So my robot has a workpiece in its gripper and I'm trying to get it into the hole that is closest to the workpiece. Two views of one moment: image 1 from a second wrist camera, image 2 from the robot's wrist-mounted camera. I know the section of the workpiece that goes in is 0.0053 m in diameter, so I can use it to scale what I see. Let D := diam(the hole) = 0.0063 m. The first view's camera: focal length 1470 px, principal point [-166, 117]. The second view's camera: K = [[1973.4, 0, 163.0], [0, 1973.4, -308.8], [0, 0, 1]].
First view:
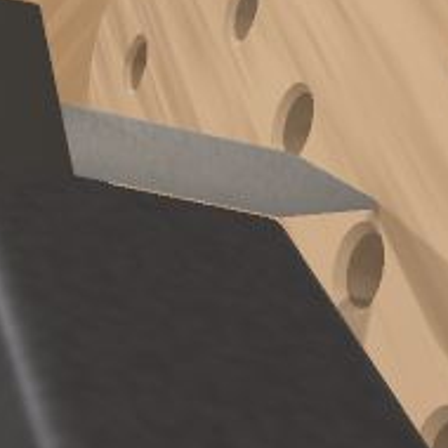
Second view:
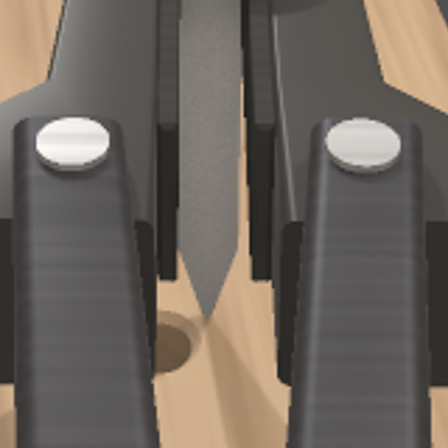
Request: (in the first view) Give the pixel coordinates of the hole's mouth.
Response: [357, 268]
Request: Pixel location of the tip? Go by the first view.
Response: [373, 204]
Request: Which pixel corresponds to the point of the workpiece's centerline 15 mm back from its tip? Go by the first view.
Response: [204, 168]
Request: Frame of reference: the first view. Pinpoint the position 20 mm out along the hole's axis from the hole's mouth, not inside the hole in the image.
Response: [128, 220]
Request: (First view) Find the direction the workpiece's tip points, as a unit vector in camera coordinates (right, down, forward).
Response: [0.96, 0.20, 0.18]
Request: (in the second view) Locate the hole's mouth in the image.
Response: [155, 341]
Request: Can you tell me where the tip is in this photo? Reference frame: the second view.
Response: [207, 315]
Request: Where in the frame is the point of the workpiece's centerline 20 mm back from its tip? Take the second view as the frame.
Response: [208, 132]
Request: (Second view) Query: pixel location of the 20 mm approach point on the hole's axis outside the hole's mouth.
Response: [150, 153]
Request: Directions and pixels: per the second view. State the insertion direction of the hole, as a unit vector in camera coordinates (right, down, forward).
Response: [0.02, 0.91, 0.40]
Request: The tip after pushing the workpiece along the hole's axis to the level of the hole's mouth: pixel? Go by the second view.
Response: [207, 316]
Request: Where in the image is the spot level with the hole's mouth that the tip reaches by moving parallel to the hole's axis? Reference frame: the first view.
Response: [375, 204]
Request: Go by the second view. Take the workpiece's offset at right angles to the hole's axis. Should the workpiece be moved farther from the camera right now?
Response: No
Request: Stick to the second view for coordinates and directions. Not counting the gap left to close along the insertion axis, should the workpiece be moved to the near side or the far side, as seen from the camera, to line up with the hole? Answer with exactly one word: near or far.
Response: near
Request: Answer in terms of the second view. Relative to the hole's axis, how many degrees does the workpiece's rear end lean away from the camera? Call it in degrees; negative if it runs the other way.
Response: -1.4
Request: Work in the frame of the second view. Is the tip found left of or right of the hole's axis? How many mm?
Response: 4.6 mm right
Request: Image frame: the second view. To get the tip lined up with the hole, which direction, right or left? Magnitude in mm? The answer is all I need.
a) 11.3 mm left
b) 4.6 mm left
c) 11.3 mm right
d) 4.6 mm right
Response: b
